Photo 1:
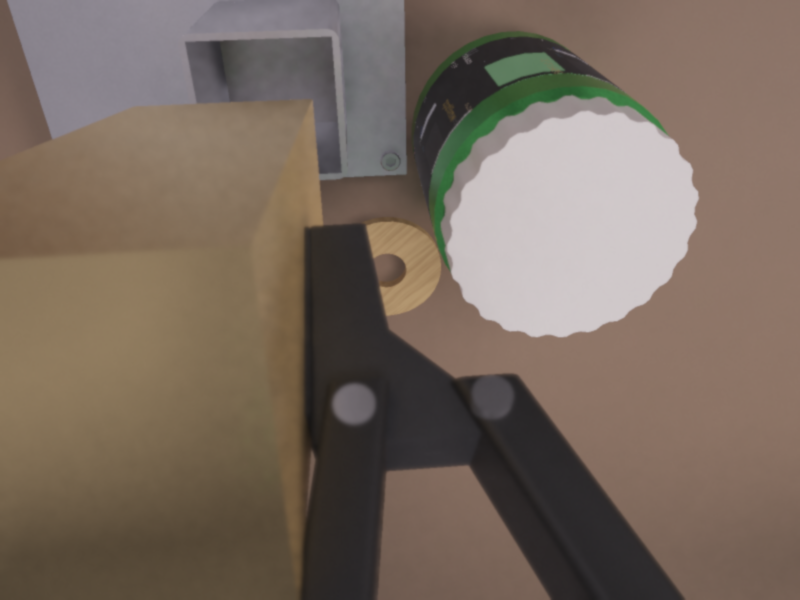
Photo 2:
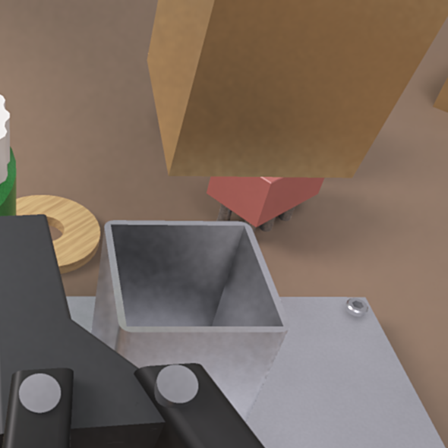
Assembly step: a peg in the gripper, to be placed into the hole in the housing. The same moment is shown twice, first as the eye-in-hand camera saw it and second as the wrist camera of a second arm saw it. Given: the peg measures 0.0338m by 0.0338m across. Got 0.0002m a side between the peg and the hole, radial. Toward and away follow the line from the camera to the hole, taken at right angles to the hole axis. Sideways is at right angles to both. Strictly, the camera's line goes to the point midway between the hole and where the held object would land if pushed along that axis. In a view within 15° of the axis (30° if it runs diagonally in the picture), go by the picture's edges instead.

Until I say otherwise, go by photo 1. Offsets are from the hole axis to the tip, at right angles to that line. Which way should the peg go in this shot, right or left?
It should go right.

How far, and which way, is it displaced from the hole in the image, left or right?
1.6 mm left

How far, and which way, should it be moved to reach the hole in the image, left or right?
1.6 mm right

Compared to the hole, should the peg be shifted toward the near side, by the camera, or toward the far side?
Toward the near side, 4.9 mm.

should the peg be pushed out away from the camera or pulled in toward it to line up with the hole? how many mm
pulled in toward the camera, 4.9 mm

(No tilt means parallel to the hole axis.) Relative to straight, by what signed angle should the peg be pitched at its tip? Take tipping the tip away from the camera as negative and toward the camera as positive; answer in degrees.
+9°

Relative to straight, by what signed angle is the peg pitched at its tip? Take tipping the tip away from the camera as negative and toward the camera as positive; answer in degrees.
-9°

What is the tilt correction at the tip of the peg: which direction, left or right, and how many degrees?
Left, 4°
